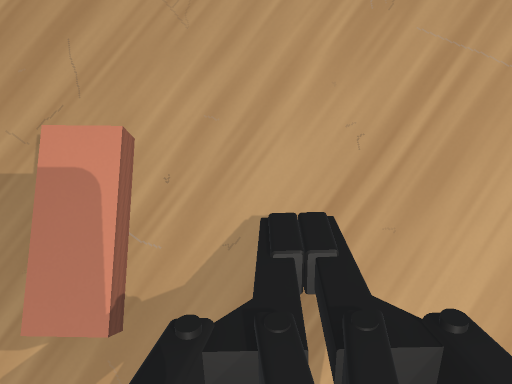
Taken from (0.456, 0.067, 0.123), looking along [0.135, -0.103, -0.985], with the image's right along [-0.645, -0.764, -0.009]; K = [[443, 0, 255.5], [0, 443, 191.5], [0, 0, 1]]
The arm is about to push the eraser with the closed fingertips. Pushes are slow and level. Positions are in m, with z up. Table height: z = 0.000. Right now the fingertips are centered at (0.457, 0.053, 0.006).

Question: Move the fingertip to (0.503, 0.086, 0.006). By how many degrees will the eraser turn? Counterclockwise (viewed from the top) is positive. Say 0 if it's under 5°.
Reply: 24
